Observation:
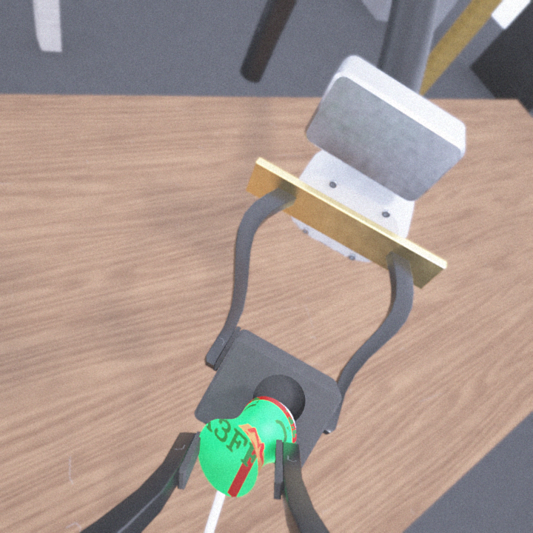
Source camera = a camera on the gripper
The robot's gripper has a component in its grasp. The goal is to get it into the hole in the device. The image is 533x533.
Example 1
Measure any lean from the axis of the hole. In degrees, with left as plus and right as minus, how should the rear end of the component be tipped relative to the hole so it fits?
-29°

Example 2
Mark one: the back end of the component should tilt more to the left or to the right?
right

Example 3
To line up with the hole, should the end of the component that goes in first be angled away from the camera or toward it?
toward

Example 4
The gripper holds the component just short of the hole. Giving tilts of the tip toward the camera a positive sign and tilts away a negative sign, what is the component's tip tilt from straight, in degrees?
-2°

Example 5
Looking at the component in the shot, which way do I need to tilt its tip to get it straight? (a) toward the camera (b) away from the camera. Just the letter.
a

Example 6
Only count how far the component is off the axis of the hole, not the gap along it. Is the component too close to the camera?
No.

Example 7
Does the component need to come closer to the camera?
Yes.

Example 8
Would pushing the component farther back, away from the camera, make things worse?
Yes
